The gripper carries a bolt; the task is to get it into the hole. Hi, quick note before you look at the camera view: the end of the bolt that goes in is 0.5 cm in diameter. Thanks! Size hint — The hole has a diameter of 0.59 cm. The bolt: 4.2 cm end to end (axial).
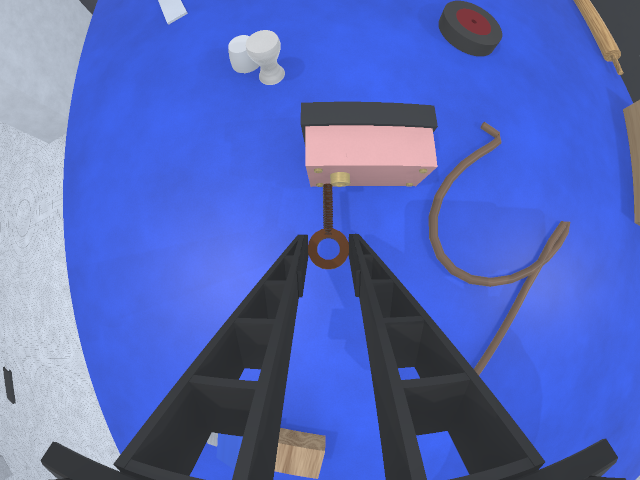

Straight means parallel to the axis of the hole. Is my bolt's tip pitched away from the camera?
Yes.
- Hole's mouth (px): (340, 184)
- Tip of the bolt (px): (327, 185)
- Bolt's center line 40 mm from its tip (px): (328, 266)
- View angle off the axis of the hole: 75°
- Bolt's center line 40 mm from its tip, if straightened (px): (329, 266)
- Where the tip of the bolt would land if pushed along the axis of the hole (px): (327, 184)
